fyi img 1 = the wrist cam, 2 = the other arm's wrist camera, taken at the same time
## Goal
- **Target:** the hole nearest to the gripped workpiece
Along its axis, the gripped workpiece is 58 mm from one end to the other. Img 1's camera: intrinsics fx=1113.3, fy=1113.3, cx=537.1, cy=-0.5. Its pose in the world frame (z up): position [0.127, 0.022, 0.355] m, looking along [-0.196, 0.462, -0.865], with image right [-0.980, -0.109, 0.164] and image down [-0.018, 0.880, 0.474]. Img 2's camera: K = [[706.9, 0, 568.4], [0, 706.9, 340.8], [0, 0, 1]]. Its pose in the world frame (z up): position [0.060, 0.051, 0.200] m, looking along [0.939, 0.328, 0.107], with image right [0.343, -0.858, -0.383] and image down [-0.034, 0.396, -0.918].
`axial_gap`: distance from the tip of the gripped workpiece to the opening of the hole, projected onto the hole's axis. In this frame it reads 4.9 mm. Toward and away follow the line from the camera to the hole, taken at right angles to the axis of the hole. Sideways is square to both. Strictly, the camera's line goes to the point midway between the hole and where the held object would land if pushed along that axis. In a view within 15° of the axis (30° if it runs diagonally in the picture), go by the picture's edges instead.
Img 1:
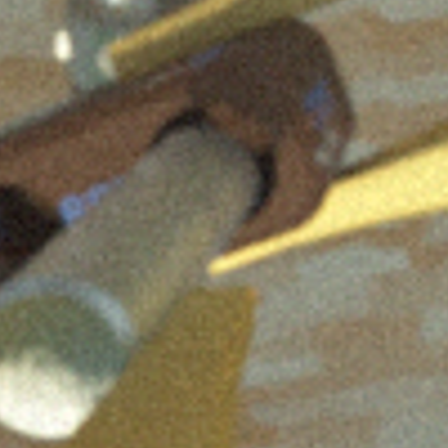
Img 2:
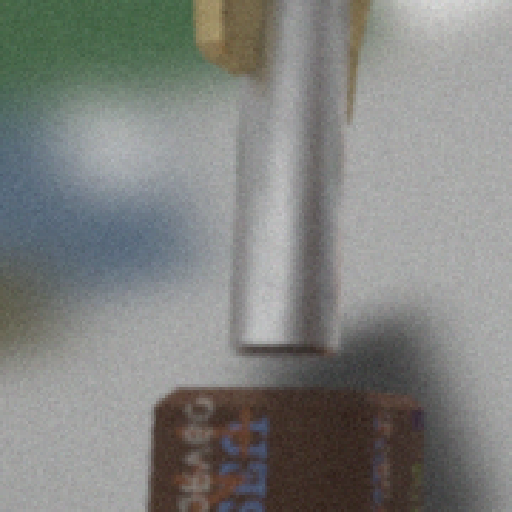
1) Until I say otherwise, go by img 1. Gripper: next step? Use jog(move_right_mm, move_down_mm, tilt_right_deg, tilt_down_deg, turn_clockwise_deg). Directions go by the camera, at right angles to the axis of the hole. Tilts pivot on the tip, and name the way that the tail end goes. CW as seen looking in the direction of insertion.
jog(0.0, 0.0, 0, 0, 0)
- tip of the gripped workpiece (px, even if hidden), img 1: (203, 178)
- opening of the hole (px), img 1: (211, 168)
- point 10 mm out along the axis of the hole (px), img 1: (194, 188)
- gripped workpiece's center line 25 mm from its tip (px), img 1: (154, 237)
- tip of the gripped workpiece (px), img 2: (284, 356)
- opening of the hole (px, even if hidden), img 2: (283, 390)
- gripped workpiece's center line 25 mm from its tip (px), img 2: (291, 189)
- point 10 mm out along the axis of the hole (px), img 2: (286, 321)
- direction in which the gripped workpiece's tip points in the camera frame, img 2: [0.00, 1.00, -0.10]
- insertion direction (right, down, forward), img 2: [0.00, 1.00, -0.10]
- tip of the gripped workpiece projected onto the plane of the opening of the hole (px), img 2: (283, 390)
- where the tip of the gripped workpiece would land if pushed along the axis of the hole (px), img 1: (211, 168)
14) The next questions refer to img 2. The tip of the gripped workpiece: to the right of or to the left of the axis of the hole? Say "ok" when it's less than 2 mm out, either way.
ok
